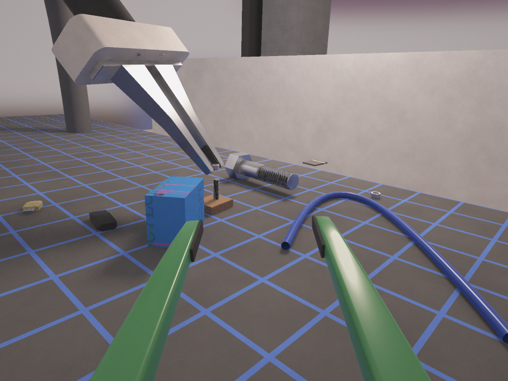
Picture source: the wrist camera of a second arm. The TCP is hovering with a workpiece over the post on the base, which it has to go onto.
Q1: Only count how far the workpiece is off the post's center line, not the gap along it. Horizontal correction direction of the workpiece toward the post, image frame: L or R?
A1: R
